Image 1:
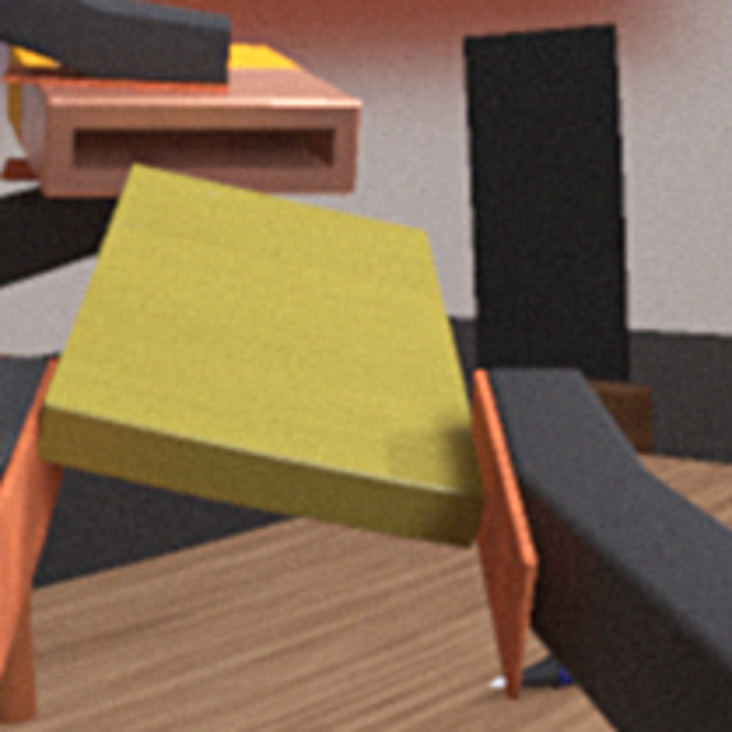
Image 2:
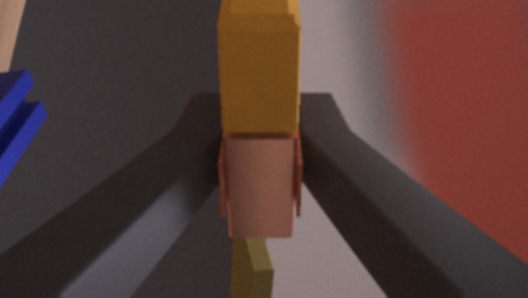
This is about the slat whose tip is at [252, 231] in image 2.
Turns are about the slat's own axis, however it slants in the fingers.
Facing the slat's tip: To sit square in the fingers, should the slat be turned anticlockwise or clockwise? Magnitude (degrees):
11.8 degrees clockwise

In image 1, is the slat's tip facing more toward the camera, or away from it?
away

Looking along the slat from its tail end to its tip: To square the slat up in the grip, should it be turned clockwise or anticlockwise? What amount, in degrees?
11.8 degrees anticlockwise

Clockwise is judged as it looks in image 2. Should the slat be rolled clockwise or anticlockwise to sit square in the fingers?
clockwise

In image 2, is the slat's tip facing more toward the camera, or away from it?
toward
